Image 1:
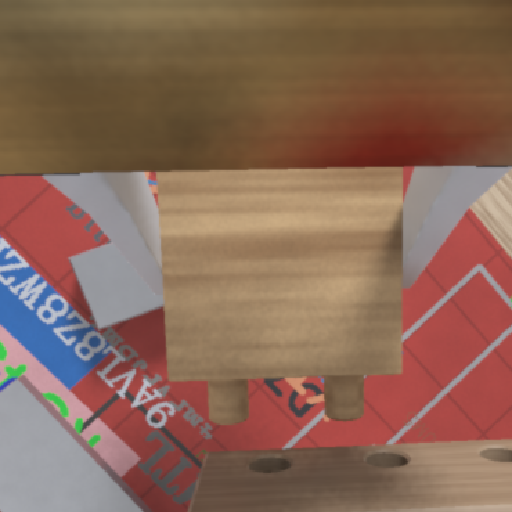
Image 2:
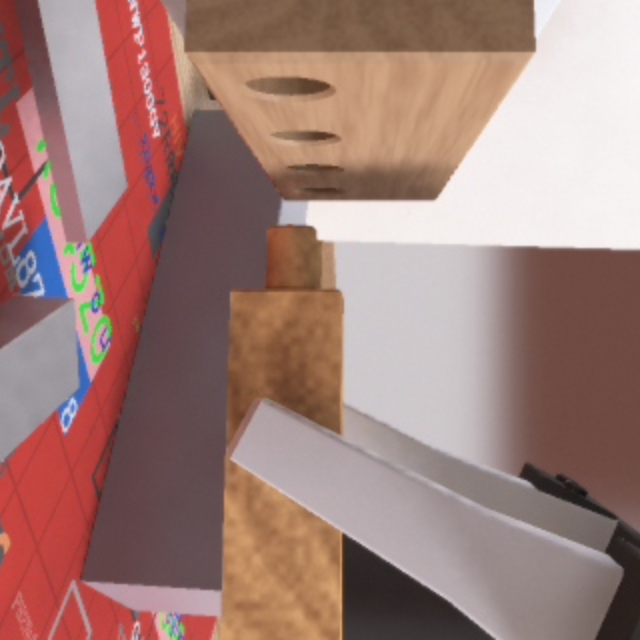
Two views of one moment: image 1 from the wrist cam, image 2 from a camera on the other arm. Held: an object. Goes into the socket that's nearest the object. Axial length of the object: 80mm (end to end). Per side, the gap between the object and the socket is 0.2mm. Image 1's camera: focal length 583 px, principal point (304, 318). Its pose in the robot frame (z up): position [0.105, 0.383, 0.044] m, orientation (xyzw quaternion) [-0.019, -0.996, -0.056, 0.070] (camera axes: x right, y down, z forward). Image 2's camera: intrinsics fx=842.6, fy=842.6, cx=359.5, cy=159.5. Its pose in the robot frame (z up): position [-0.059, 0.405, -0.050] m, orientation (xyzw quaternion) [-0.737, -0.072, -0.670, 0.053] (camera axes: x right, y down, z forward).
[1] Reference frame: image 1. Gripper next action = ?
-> Shift the object 8.6 mm to the right and 3.8 mm toward the viewer. Then slide it straight in.
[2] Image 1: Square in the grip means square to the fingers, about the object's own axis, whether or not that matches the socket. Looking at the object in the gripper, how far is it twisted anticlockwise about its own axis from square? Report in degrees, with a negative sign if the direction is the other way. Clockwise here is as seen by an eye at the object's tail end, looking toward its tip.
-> 0
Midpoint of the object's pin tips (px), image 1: (287, 417)
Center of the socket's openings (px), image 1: (328, 460)
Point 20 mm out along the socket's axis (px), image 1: (326, 367)
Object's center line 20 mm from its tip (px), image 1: (284, 325)
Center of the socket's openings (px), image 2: (317, 181)
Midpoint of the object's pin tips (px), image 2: (296, 233)
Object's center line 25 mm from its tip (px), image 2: (294, 374)
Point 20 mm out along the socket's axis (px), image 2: (316, 297)
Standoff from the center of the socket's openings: 8.4 mm
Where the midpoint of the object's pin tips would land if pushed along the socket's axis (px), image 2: (296, 188)
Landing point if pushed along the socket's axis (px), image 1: (288, 454)
